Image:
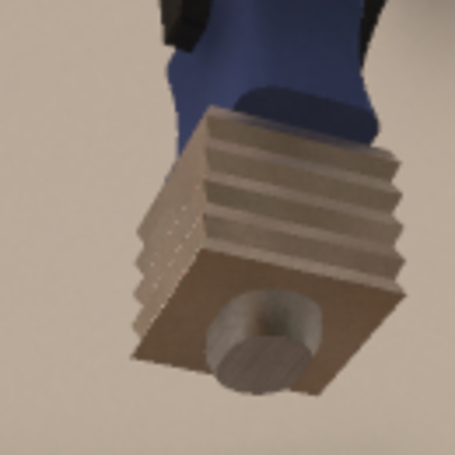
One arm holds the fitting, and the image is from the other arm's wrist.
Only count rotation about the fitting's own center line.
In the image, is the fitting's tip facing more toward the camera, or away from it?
Toward
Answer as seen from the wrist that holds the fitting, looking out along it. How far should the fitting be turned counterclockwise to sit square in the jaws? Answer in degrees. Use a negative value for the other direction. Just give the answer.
+2
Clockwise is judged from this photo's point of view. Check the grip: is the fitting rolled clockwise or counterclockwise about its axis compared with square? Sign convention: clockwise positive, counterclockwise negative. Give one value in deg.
-2
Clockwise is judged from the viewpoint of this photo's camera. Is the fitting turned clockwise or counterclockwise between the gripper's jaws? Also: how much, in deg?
2 degrees counterclockwise
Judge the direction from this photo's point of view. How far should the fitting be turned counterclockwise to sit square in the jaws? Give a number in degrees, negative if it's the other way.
-2
